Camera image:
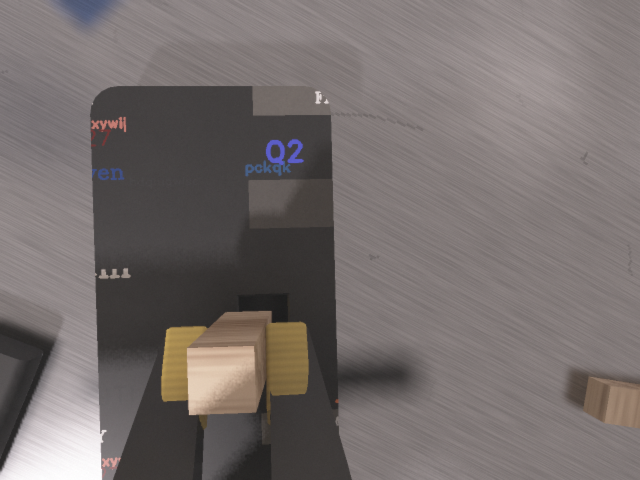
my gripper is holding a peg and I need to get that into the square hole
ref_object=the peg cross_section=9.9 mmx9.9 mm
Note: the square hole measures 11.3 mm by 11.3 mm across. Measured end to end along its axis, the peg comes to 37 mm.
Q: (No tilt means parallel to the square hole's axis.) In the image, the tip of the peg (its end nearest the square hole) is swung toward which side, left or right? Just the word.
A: right
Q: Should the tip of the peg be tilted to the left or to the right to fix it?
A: The tip should be tilted to the left.
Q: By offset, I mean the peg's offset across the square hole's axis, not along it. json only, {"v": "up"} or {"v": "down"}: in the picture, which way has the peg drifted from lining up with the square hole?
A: {"v": "down"}
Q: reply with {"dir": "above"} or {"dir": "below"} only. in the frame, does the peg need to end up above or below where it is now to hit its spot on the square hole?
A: {"dir": "above"}
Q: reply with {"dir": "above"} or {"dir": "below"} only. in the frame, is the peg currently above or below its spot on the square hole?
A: {"dir": "below"}
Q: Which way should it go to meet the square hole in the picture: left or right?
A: Right
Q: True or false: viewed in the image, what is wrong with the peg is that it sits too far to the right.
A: False
